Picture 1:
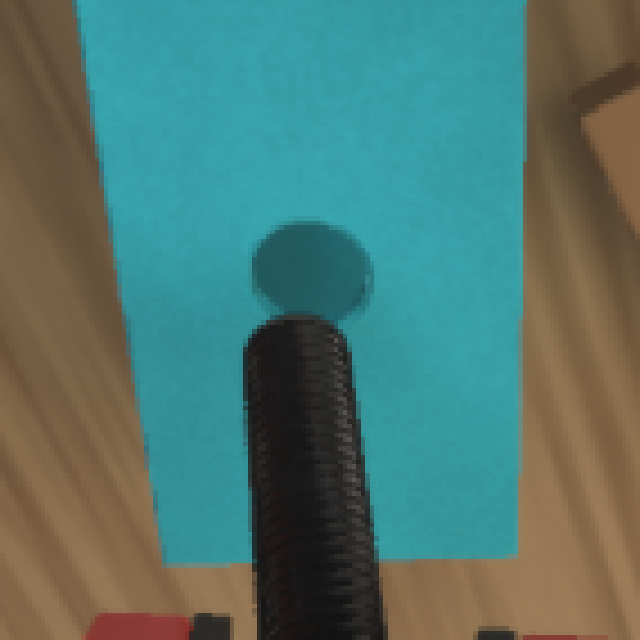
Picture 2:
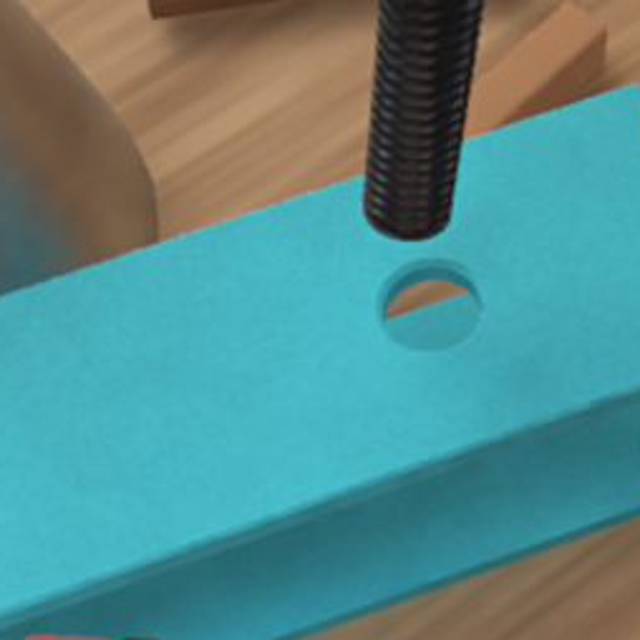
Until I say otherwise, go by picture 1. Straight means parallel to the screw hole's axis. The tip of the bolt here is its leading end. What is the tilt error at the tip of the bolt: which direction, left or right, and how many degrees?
Left, 8.2°
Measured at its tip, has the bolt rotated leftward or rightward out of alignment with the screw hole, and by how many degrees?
Leftward, 8.2°
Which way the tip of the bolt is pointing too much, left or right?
It points too much to the left.
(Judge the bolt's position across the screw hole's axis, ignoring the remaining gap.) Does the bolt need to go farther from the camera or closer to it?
Farther from the camera, by 1.5 mm.
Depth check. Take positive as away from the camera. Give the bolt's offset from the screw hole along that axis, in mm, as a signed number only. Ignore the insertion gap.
-1.5
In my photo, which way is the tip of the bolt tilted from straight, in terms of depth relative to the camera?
Toward the camera
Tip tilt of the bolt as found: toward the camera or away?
As found, the tip is tilted 10.5° toward the camera.
